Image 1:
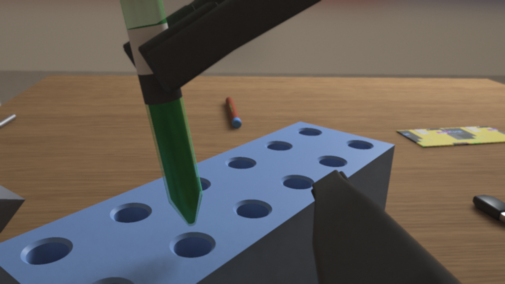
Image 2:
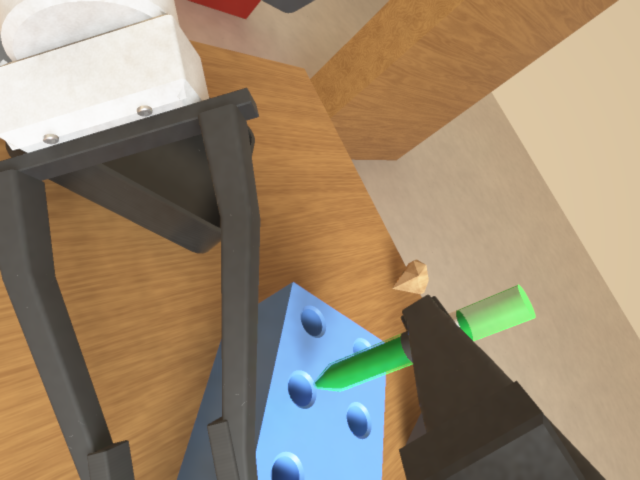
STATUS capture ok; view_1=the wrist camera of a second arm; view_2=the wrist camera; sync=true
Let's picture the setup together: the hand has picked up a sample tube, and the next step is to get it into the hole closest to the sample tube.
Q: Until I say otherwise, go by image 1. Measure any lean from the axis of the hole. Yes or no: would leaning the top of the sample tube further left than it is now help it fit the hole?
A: no
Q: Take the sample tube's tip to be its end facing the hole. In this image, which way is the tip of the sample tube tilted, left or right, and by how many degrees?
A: Right, 10 degrees
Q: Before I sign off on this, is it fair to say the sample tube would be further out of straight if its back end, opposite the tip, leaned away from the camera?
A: Yes
